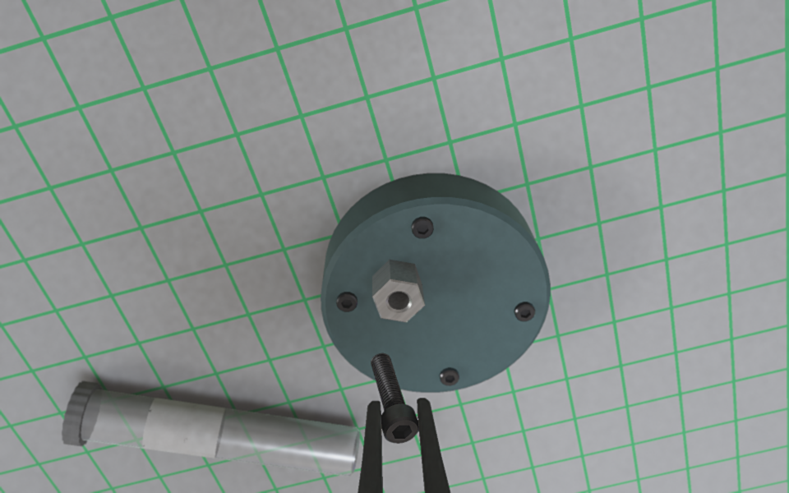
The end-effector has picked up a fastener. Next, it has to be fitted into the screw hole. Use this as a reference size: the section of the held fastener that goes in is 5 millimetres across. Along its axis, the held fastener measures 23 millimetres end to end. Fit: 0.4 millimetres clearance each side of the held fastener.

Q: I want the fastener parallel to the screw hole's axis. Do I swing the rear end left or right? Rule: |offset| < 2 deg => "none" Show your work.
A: Leading end at (380, 360)
20 mm back along its center line: (399, 422)
If it were straight, that would be at (381, 419)
The difference has a component of 17.3 px right
At about 4.75 px/mm, that's 17.3 / 4.75 = 3.6 mm
Its rear end leans asin(3.6 / 20) = 10° that way, so its leading end points left
Final answer: Left
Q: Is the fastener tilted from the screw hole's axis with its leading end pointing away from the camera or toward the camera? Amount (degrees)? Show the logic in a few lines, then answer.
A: Leading end at (380, 360)
20 mm back along its center line: (399, 422)
If it were straight, that would be at (381, 419)
The difference has a component of 5.7 px away from the camera
At about 3.63 px/mm, that's 5.7 / 3.63 = 1.6 mm
Its rear end leans asin(1.6 / 20) = 5° that way, so its leading end points toward the camera
Final answer: Toward, 5 deg
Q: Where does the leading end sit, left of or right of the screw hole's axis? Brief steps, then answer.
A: Leading end at (380, 360), screw hole at (398, 301)
Gap along the axis ≈ 25.1 mm
Pushed straight in, it lands at (379, 303)
Its miss has a component of 19.5 px left
Scale that way ≈ 3.7 px/mm
Offset = 19.5 / 3.7 = 5.3 mm
Final answer: Left
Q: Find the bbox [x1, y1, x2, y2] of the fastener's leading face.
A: [370, 352, 390, 368]
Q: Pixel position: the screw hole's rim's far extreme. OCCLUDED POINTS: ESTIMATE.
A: (399, 311)
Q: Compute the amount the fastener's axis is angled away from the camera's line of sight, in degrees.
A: 43 deg
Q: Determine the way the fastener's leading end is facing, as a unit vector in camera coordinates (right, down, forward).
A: [-0.22, -0.51, 0.83]
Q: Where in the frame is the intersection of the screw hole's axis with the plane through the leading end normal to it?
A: (402, 359)
